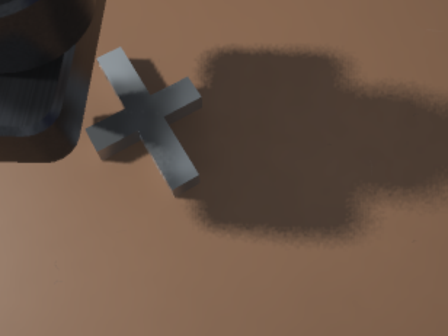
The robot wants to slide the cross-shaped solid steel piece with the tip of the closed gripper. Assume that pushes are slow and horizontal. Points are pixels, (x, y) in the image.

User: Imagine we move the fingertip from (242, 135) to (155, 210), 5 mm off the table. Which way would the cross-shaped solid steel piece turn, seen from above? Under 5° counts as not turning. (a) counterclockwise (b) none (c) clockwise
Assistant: c
